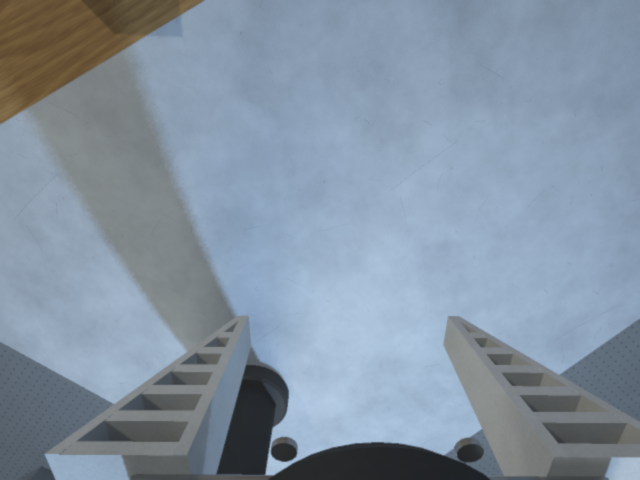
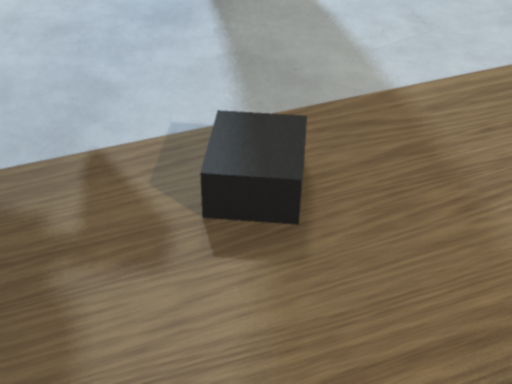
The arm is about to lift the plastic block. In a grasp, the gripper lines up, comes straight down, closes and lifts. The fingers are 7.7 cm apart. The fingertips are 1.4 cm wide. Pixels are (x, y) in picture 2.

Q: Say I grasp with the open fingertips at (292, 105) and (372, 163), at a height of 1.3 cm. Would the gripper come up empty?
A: Yes.
